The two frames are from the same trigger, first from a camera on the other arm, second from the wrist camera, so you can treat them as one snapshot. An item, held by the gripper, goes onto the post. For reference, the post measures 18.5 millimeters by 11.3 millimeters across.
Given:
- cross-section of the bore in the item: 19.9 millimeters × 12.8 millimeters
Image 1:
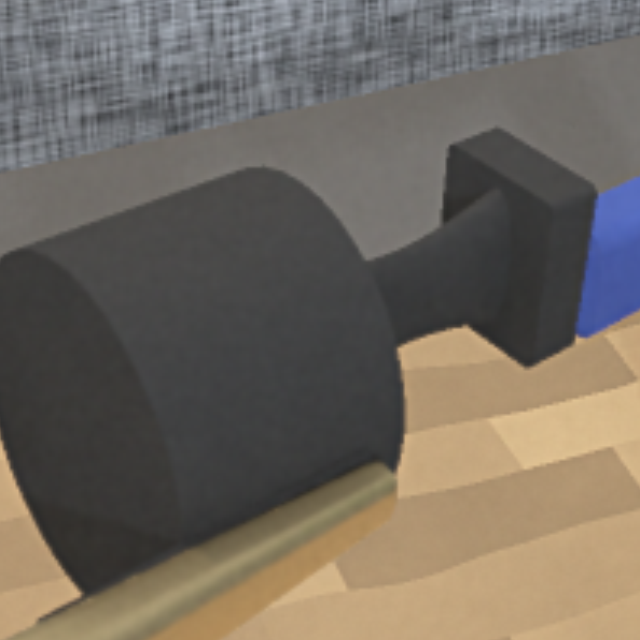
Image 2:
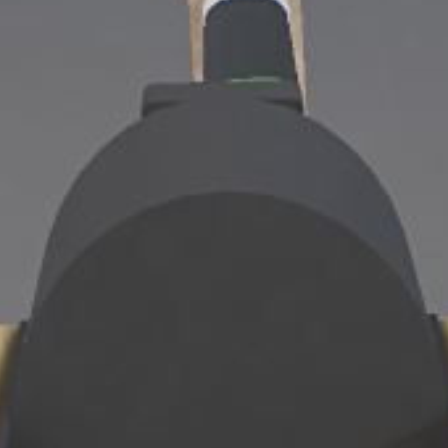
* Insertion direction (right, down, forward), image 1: [0.70, -0.32, 0.64]
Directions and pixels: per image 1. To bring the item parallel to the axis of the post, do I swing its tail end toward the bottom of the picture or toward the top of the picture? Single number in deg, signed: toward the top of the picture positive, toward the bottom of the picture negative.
-0.5
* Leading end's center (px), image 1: (535,237)
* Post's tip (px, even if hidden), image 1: (561,282)
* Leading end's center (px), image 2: (223,181)
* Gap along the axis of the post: 2 mm
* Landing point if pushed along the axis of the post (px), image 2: (223,177)
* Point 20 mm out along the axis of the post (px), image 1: (460,333)
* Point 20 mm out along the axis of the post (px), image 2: (264,273)
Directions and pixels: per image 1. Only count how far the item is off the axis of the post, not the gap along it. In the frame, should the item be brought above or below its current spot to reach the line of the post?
Below
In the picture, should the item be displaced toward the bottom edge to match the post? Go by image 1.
Yes
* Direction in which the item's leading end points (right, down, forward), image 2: [0.05, -0.34, 0.94]
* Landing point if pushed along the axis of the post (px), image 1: (542,233)
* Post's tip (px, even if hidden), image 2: (260,217)
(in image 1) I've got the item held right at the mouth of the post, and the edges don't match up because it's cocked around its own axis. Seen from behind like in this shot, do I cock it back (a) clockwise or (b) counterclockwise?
b
